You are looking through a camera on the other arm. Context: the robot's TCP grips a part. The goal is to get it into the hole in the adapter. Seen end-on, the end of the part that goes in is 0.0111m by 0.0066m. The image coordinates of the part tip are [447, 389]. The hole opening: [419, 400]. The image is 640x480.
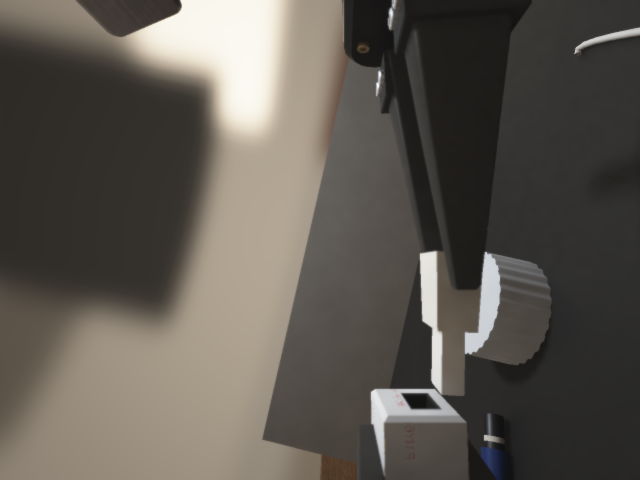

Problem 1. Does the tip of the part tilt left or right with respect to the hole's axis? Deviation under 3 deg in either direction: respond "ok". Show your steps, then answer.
Tip at [447, 389]
30 mm back along its center line: [448, 290]
If it were straight, that would be at [444, 290]
The difference has a component of 4.1 px right
At about 3.39 px/mm, that's 4.1 / 3.39 = 1.2 mm
Its rear end leans asin(1.2 / 30) = 2° that way, so its tip points left
So: ok
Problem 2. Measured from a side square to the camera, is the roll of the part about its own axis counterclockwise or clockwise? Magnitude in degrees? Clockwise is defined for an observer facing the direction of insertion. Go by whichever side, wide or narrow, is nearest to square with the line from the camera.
17 deg counterclockwise
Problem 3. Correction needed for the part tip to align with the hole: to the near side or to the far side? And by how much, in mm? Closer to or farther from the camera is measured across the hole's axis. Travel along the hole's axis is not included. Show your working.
Tip at [447, 389], hole at [419, 400]
Gap along the axis ≈ 1.9 mm
Pushed straight in, it lands at [447, 395]
Its miss has a component of 8.0 px to the far side
Scale that way ≈ 1.18 px/mm
Offset = 8.0 / 1.18 = 6.8 mm
So: 6.8 mm to the near side
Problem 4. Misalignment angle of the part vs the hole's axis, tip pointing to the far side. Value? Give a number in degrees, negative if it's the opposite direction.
0
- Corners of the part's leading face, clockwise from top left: [432, 382], [452, 383], [463, 396], [441, 394]
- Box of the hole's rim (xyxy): [402, 393, 439, 408]
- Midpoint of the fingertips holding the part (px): [451, 287]
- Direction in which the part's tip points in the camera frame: [-0.04, 1.00, -0.07]
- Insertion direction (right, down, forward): [0.00, 1.00, -0.08]
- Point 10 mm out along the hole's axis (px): [419, 365]
